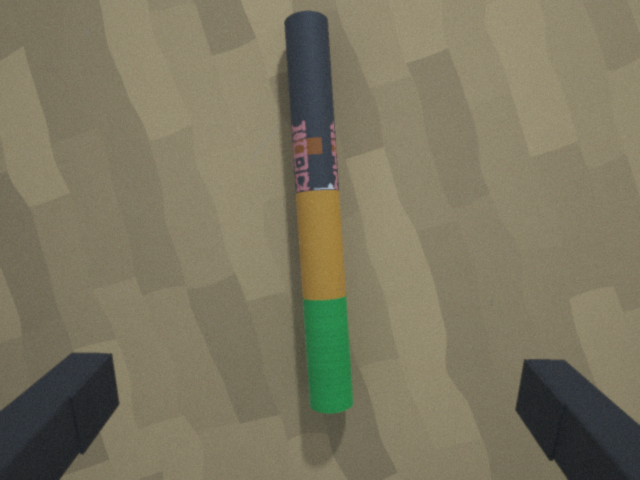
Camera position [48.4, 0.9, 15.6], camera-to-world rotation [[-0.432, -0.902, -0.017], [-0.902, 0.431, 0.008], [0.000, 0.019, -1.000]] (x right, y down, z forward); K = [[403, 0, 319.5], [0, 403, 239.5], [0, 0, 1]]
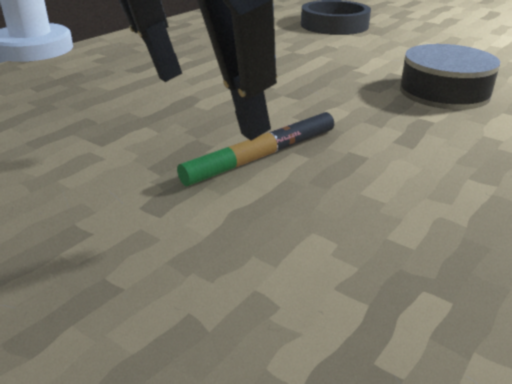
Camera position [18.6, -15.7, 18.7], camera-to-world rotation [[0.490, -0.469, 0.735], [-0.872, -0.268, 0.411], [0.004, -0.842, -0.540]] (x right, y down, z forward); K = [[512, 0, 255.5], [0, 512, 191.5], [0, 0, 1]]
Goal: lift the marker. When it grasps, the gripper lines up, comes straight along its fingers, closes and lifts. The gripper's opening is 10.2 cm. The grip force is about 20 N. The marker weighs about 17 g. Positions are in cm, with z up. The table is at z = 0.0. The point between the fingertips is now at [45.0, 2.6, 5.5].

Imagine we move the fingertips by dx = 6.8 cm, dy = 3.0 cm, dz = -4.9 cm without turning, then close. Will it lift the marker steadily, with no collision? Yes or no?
No

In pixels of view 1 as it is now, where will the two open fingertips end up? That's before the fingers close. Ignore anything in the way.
[30, 201] and [304, 205]

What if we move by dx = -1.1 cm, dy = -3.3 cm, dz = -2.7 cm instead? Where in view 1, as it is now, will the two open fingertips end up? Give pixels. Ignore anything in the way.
[266, 335] and [584, 339]

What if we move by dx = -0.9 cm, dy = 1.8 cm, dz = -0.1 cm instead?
[70, 437] and [468, 443]

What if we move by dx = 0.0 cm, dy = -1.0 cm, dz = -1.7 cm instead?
[177, 342] and [522, 347]

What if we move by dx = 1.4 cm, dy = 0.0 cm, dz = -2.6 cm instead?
[138, 310] and [460, 314]

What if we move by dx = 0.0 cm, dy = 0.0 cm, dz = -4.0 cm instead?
[173, 337] and [462, 341]

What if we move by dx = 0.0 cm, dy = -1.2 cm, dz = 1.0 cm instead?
[140, 373] and [586, 379]

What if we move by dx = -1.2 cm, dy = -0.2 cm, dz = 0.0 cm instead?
[145, 416] and [547, 422]
